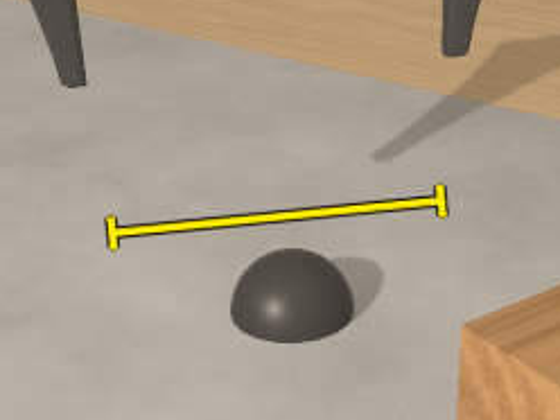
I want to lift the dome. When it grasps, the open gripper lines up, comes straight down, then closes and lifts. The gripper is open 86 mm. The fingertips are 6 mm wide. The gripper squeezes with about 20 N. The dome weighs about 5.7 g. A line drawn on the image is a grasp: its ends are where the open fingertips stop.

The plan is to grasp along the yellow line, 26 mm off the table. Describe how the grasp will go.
The fingers miss it, and close on air.
